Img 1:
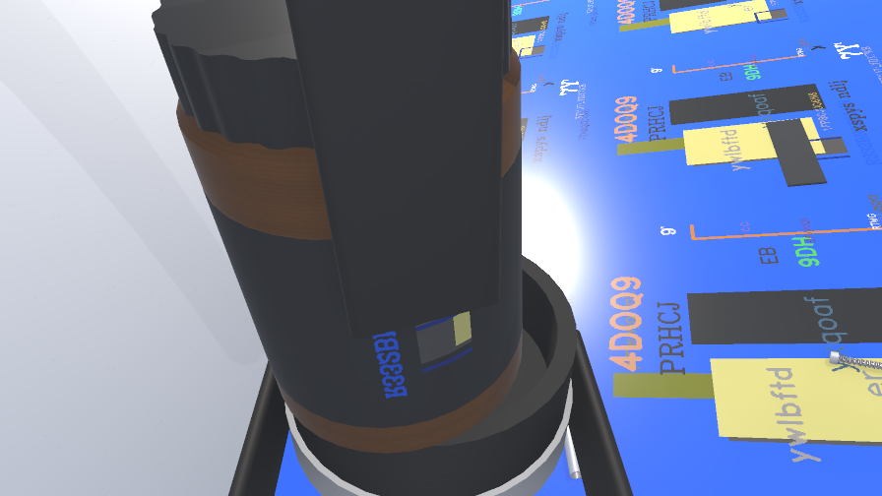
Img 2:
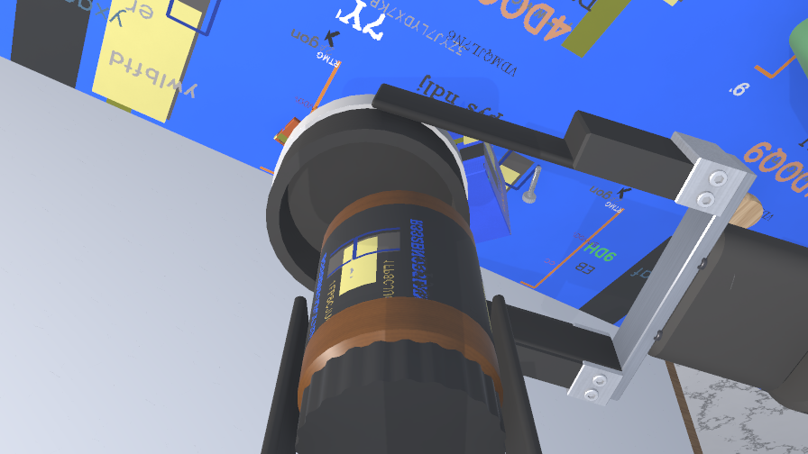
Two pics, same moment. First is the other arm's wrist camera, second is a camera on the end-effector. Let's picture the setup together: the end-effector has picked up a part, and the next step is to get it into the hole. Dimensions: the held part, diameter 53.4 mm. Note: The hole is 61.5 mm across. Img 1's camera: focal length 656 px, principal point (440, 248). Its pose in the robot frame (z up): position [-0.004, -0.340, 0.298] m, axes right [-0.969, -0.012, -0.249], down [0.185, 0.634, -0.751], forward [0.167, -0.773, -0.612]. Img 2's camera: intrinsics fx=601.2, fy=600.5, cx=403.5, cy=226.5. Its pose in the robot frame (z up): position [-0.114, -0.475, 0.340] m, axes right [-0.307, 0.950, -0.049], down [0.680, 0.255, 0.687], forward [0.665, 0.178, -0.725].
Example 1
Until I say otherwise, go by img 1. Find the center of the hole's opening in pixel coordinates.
(428, 320)
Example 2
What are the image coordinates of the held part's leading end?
(400, 351)
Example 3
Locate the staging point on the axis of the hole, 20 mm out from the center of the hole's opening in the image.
(426, 255)
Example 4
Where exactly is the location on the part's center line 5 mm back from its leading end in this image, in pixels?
(397, 336)
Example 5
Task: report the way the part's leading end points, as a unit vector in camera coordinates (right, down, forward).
[0.08, 0.76, 0.64]
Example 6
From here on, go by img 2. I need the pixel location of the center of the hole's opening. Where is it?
(368, 225)
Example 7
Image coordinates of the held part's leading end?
(398, 252)
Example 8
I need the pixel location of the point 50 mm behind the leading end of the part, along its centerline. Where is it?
(400, 359)
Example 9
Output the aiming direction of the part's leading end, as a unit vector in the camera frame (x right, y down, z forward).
[-0.01, -0.56, 0.83]
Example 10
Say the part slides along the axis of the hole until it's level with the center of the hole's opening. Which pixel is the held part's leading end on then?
(398, 248)
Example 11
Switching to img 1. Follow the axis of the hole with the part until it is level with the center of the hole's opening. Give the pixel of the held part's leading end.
(400, 360)
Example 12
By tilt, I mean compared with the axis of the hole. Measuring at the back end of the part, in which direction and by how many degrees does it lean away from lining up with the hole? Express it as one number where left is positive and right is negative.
+5°
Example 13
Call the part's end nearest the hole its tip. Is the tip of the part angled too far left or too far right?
Too far right
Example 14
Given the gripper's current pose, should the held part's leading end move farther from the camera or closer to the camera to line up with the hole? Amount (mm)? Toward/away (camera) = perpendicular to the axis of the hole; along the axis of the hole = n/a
farther, 12.5 mm
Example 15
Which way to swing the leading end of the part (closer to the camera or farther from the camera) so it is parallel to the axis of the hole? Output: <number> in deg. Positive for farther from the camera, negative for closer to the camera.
-1
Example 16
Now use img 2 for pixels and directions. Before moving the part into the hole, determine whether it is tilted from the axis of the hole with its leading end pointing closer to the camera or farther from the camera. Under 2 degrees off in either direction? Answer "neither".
closer
